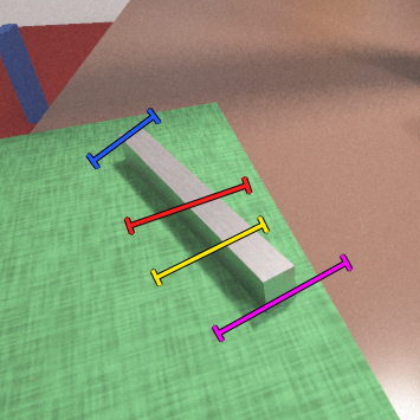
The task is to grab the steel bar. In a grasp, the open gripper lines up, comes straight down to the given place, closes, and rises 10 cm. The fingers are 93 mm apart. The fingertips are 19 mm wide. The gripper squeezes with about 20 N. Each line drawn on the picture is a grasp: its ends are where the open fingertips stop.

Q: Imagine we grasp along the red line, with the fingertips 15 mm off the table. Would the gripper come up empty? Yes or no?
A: No
